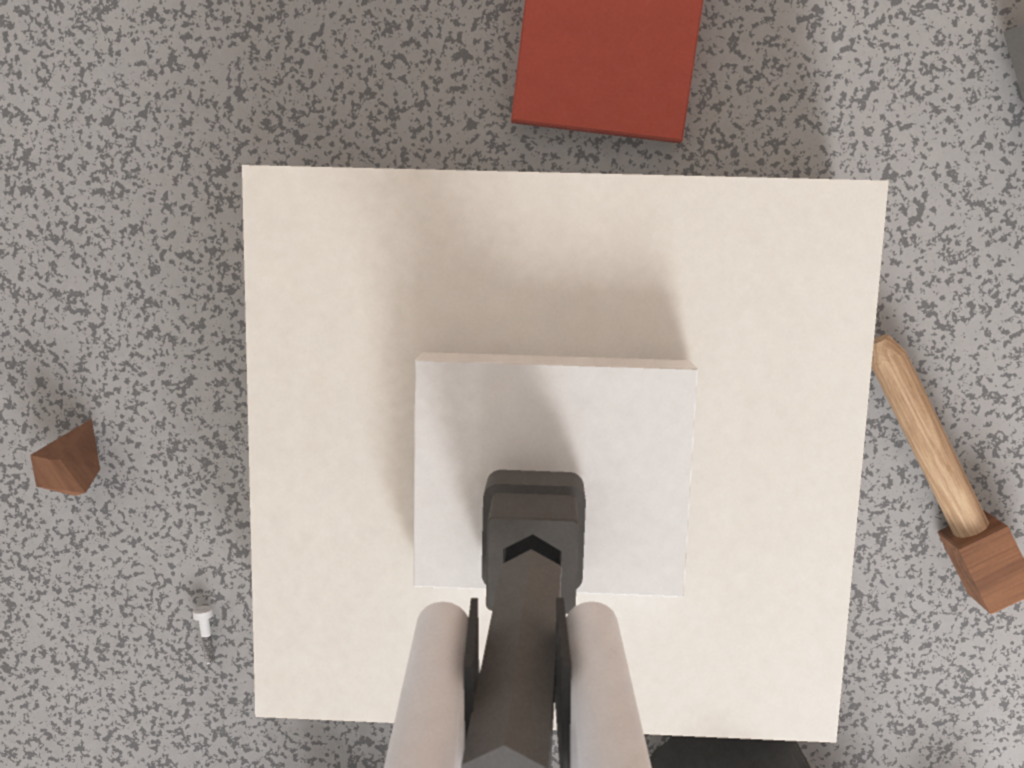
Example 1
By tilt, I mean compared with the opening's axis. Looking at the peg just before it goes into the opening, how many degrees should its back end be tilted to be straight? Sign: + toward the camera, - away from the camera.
+5°
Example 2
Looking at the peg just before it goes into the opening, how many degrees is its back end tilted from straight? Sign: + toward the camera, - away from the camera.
-5°
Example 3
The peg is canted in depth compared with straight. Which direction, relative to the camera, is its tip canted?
Toward the camera
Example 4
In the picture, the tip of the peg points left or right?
right
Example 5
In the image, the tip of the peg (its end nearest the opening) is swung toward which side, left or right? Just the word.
right
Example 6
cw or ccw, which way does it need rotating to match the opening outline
cw
